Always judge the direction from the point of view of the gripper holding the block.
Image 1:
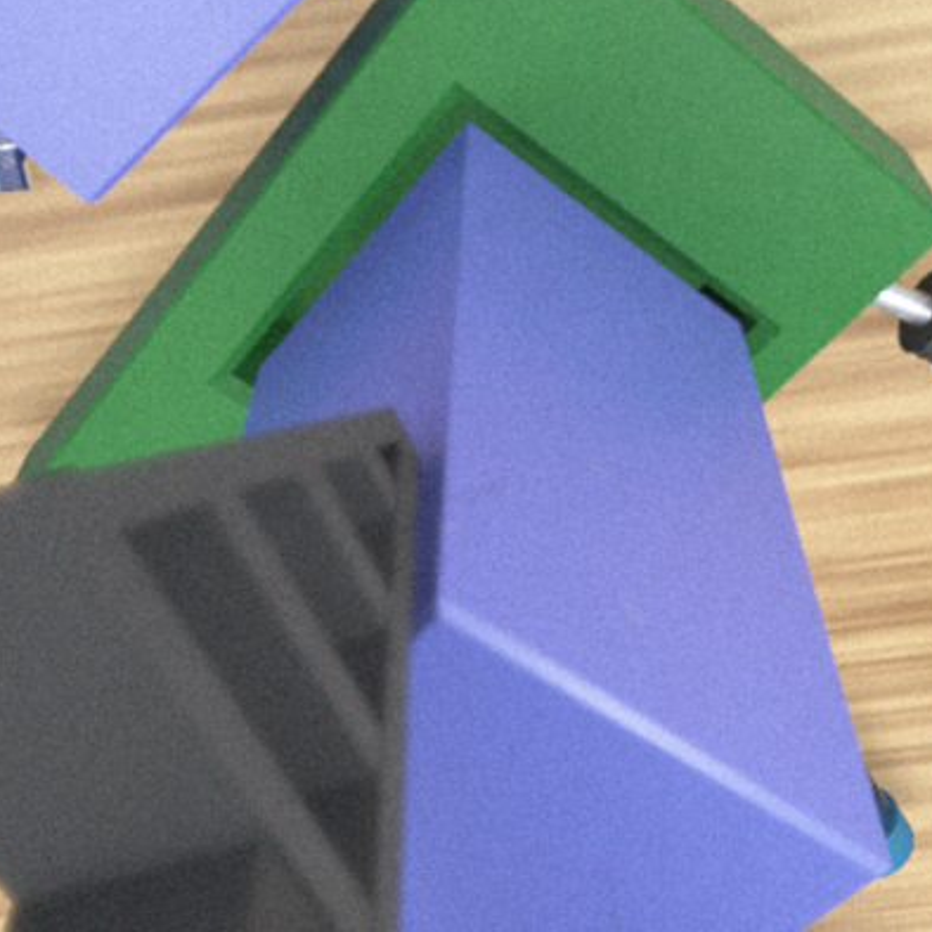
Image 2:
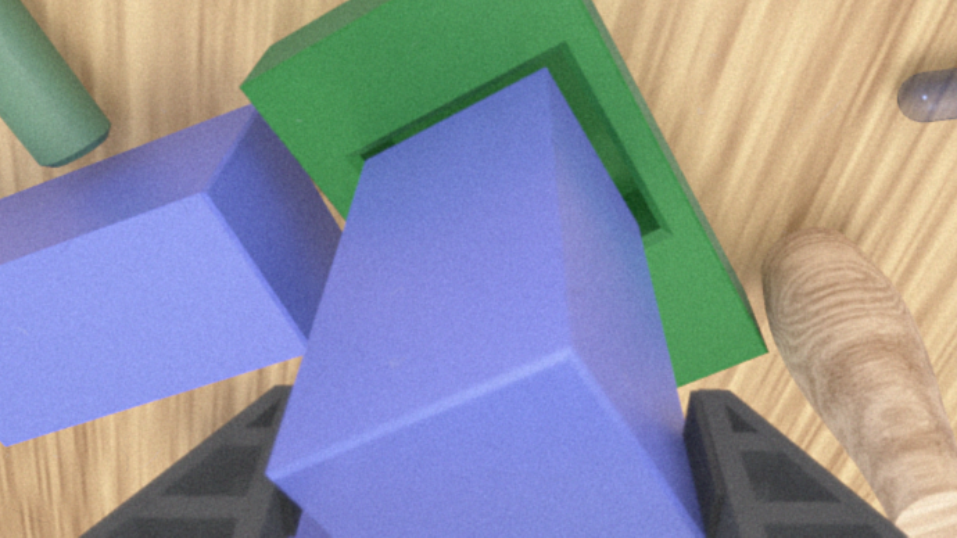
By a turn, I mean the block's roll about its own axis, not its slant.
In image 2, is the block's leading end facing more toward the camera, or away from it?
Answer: Away

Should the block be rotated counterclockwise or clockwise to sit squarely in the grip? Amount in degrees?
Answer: 30 degrees clockwise

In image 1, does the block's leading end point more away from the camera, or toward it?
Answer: Away
